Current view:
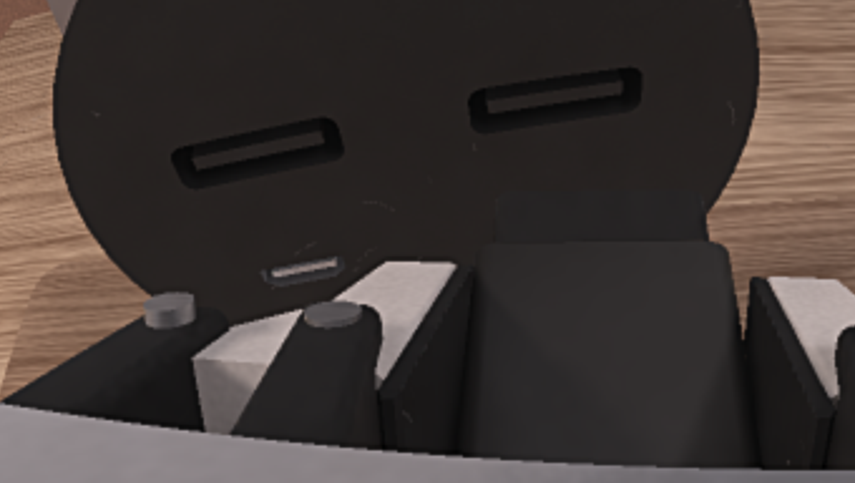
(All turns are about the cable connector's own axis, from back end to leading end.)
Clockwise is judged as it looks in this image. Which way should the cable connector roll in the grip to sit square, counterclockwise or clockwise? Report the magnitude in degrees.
0°
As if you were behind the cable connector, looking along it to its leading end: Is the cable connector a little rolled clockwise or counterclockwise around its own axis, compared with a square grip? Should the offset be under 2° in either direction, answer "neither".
neither
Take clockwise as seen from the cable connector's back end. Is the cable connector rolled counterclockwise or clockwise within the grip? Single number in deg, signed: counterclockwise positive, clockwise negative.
0
